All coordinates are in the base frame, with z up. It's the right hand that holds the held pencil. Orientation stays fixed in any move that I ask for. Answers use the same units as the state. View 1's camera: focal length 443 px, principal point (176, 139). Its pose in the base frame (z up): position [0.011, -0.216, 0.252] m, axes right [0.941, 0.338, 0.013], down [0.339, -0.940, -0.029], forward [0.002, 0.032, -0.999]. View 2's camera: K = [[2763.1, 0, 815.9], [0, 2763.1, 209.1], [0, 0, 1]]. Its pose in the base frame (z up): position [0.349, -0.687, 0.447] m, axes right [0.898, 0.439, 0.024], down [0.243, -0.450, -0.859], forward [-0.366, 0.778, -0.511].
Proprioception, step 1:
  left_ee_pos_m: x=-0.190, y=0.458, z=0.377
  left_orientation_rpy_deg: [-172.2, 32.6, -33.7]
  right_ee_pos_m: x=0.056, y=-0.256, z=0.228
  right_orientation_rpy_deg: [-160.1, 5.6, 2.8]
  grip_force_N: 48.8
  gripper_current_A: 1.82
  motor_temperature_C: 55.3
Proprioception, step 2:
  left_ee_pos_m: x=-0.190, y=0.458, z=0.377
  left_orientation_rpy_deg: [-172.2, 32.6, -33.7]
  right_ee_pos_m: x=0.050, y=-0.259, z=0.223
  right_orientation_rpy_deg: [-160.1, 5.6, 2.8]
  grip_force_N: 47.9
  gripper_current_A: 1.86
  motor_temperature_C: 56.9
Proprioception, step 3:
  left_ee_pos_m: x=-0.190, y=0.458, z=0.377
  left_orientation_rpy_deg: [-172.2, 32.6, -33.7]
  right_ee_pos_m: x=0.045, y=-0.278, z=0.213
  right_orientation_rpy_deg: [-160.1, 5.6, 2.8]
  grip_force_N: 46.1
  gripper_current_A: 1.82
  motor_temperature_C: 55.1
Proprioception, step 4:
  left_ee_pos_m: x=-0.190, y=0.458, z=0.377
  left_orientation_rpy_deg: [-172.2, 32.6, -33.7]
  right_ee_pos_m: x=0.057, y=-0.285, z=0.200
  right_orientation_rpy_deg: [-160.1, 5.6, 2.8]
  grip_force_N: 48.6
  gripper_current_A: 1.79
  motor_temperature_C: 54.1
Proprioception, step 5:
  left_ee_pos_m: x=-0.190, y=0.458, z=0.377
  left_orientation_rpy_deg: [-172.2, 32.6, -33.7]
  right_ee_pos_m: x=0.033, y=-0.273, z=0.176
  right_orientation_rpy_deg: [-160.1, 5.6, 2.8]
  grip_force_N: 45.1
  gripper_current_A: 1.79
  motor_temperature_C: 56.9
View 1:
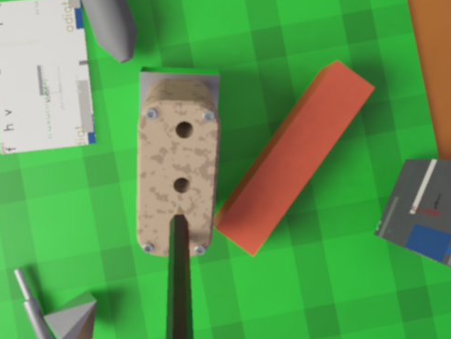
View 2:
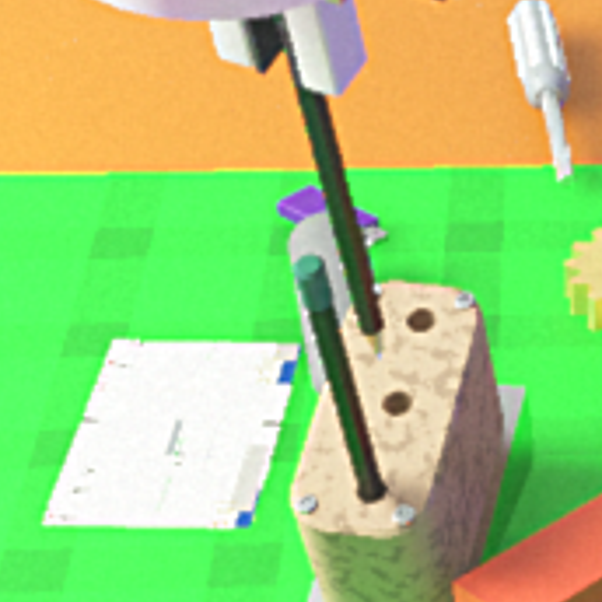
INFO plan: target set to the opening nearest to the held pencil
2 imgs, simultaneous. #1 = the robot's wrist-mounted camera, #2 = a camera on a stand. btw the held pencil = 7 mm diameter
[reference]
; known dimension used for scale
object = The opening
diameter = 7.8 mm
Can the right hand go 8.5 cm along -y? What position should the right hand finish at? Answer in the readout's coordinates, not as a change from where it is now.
x=0.033, y=-0.358, z=0.176
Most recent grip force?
45.1 N
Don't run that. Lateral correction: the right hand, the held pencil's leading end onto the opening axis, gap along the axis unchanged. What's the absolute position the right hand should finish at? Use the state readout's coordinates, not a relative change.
x=0.034, y=-0.273, z=0.176
